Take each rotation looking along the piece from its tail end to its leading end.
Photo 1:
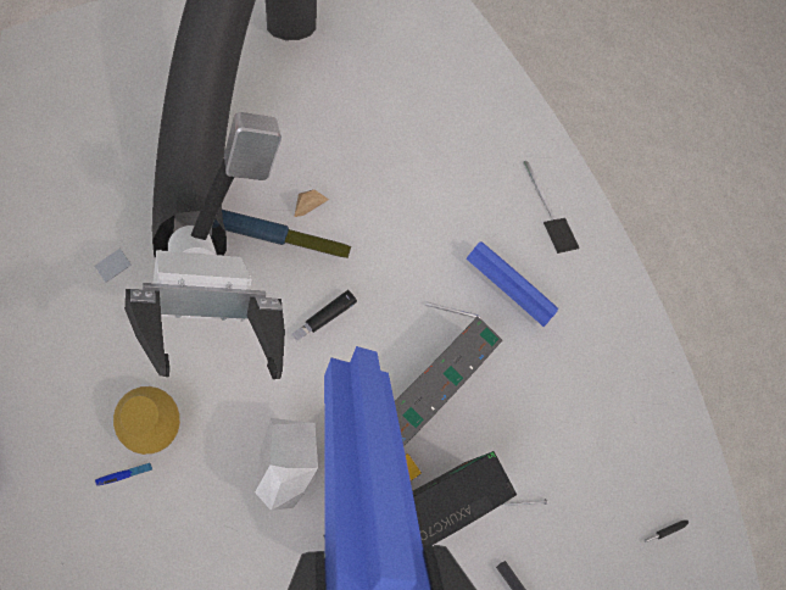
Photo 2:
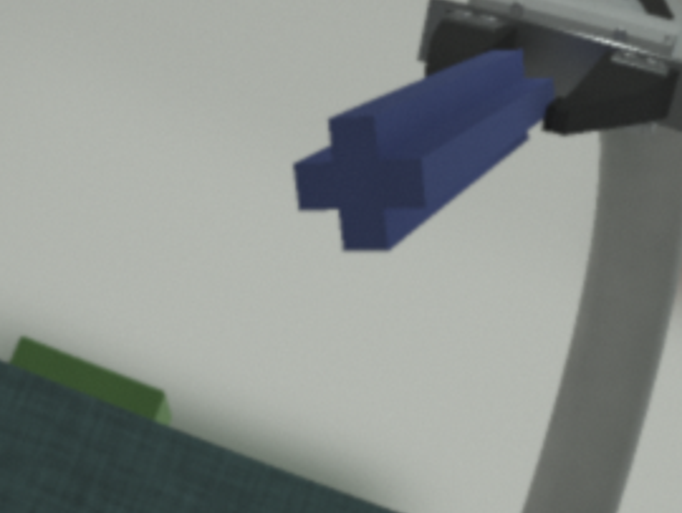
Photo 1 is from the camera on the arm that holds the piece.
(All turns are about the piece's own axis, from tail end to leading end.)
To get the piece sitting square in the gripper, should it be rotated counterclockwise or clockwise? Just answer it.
counterclockwise
